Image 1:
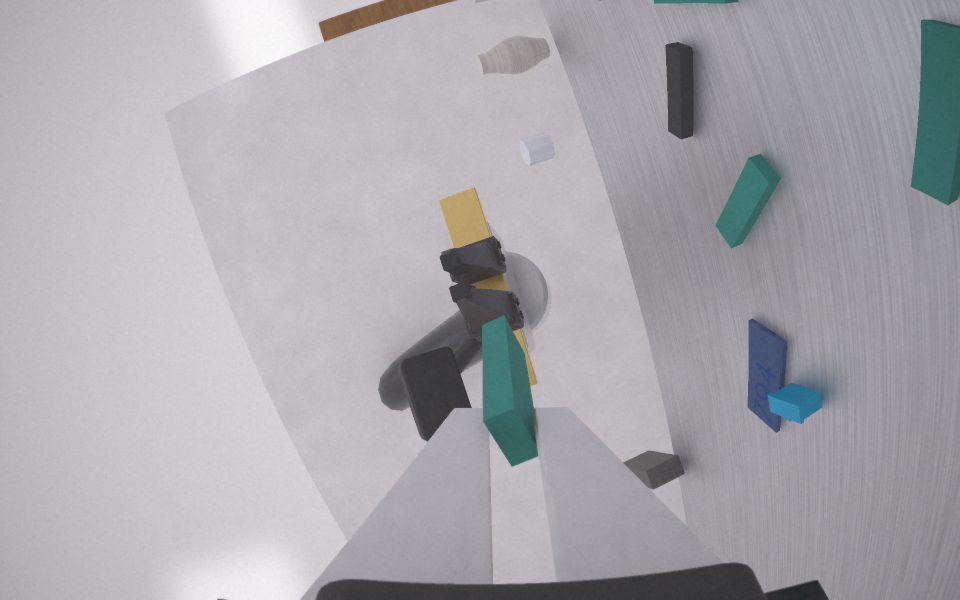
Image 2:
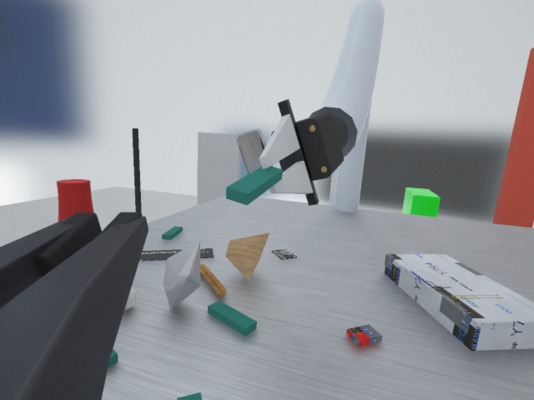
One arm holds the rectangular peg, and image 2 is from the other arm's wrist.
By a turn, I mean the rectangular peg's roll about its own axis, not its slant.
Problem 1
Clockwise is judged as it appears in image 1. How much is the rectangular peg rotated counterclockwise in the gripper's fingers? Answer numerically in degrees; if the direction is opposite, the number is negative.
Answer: 27
